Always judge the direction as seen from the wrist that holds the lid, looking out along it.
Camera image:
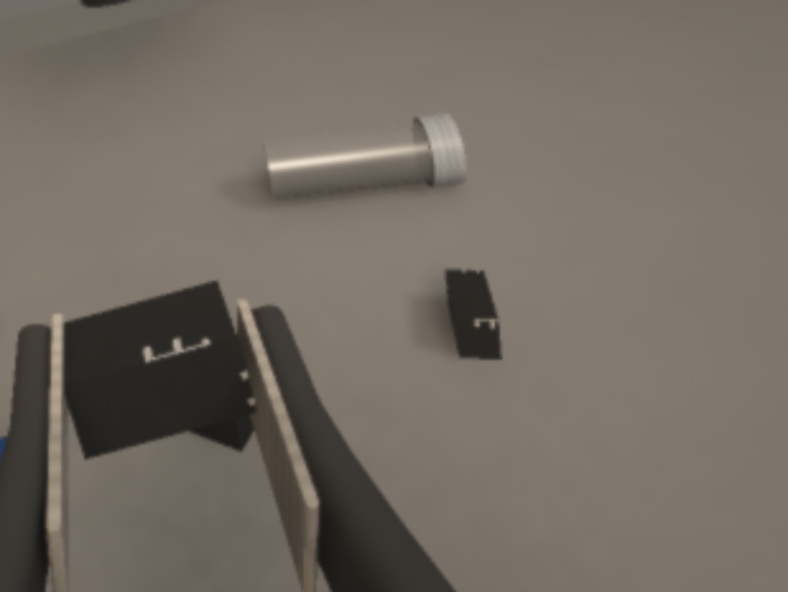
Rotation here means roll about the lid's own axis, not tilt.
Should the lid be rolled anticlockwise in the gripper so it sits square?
No
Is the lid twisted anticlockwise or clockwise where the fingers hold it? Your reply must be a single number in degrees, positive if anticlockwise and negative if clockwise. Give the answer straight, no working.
+12
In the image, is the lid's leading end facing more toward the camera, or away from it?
Away
